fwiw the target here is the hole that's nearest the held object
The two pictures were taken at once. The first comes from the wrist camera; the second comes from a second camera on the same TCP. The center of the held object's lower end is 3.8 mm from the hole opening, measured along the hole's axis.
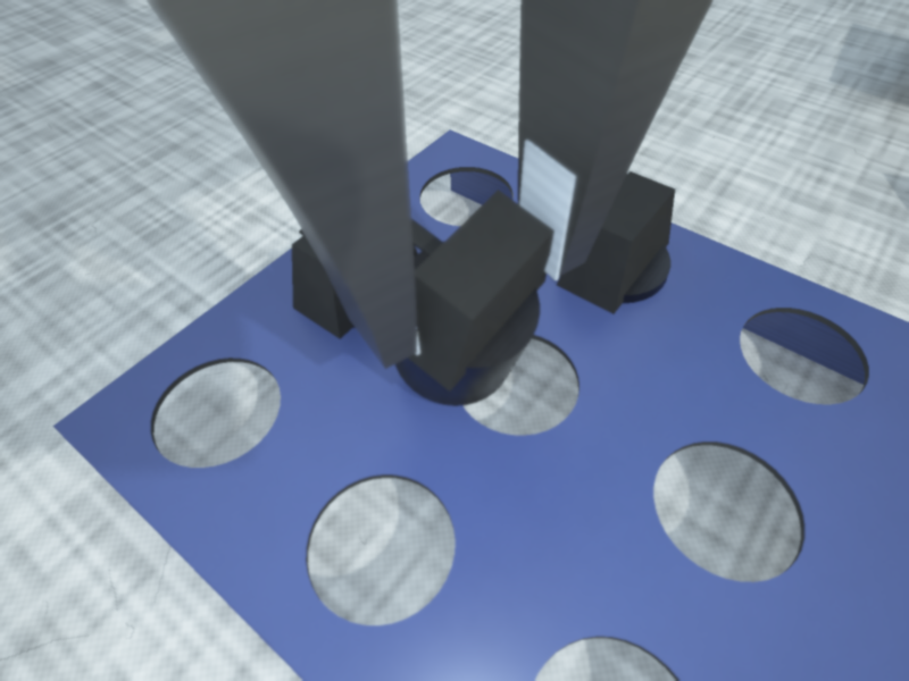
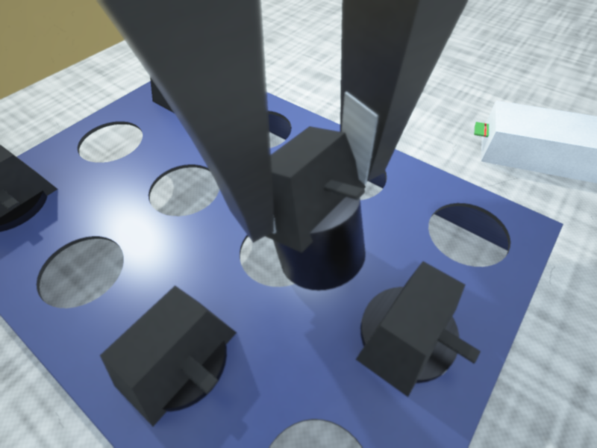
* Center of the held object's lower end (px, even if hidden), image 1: (452, 349)
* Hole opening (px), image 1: (517, 380)
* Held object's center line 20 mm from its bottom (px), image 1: (466, 310)
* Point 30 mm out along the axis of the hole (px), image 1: (527, 291)
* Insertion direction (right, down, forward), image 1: [0.02, 0.60, 0.80]
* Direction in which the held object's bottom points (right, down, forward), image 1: [-0.15, 0.41, 0.90]
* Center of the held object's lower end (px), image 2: (323, 259)
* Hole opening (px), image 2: (279, 250)
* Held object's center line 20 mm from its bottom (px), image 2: (313, 212)
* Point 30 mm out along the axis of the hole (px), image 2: (273, 192)
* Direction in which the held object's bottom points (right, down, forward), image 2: [0.18, 0.75, 0.63]
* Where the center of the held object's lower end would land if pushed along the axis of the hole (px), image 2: (322, 265)
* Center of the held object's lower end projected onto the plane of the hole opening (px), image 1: (452, 359)

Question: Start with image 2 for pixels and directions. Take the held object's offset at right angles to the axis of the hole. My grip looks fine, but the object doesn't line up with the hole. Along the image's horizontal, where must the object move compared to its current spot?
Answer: To the left of it.

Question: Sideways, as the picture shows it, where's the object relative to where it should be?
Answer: Too far right

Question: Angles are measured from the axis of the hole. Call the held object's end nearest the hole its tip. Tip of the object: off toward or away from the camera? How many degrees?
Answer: Toward, 13°

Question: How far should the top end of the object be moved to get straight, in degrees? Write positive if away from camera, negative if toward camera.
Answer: -13°

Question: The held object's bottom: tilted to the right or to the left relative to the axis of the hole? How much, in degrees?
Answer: 9 deg right

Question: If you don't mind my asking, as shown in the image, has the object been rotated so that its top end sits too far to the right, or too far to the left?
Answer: Its top end sits 9° too far to the left.

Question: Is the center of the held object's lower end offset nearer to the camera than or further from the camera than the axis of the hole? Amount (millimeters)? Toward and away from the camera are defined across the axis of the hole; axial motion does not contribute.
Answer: 6.5 mm nearer

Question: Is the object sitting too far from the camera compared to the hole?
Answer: No
